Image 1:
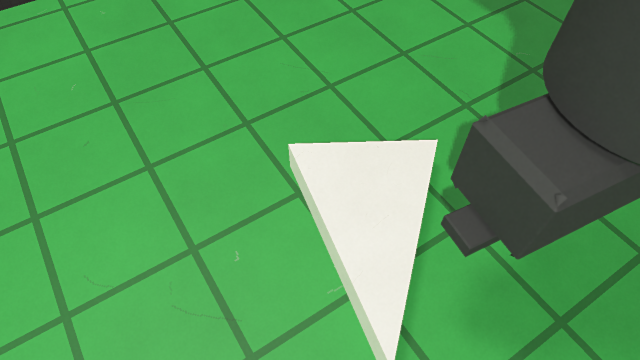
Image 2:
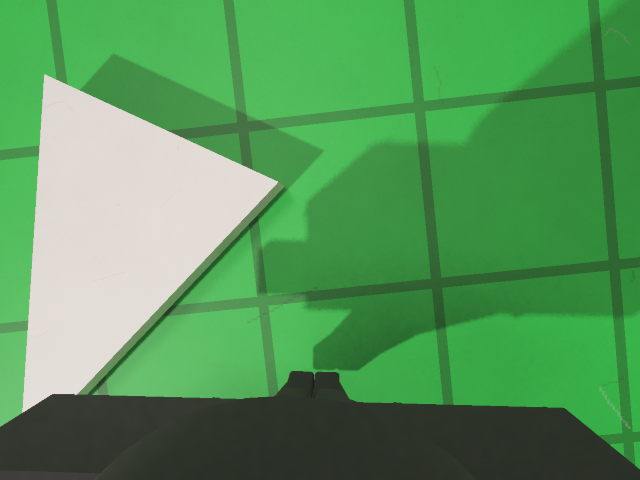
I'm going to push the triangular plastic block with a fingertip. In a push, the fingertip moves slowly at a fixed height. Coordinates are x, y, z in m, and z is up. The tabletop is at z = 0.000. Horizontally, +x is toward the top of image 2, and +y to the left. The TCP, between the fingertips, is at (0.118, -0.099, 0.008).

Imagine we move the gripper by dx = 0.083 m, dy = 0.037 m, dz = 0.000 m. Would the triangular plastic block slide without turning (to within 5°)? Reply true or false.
false
